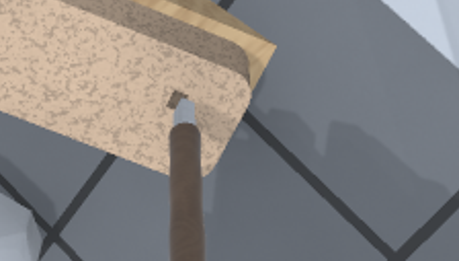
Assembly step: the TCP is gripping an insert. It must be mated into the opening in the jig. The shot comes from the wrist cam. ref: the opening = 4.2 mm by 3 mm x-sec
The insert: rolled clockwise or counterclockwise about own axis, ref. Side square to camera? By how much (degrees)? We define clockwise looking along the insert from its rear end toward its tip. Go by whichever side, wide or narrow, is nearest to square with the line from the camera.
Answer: Hard to tell from this view: somewhere between 40.0° clockwise and 12.0° clockwise. A closer look or another angle would help.
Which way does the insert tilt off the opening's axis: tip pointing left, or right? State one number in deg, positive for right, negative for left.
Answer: -1.7
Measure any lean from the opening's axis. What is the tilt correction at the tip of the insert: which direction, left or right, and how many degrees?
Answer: Right, 1.7°
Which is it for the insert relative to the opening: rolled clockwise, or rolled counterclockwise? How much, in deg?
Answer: Hard to tell from this view: somewhere between 7.0° clockwise and 21.0° counterclockwise. A closer look or another angle would help.
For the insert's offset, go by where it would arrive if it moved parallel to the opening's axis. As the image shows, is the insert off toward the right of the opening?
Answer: Yes
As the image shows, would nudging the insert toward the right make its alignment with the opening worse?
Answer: Yes
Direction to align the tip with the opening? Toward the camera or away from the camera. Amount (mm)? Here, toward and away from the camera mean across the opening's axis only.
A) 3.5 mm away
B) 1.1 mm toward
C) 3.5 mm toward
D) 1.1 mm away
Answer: B
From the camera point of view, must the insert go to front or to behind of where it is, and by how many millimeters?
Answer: To front, 1.1 mm
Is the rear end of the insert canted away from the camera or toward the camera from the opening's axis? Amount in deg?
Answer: Toward, 0.9°
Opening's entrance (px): (177, 101)
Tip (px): (183, 107)
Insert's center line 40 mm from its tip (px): (186, 227)
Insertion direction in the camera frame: [0.05, -0.49, 0.87]
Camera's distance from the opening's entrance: 21.8 cm
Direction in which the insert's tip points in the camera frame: [0.02, -0.48, 0.88]
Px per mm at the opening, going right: 5.1
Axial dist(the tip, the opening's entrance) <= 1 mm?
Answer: Yes
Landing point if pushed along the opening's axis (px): (183, 106)
